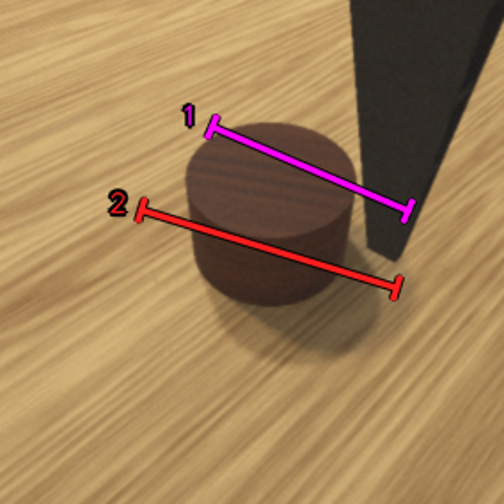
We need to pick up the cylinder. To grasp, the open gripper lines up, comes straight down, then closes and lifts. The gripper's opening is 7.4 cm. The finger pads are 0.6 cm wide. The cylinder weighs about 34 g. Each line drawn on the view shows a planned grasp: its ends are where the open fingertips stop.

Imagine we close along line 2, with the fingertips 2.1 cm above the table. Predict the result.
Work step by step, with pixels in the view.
Open fingertips: (141, 210) and (396, 288)
Way in: clear.
The fingers overlap it by 0.9 cm from their tips.
They meet a corner or a slope.
That's too steep for friction to hold.
Answer: It slips out as the fingers close.
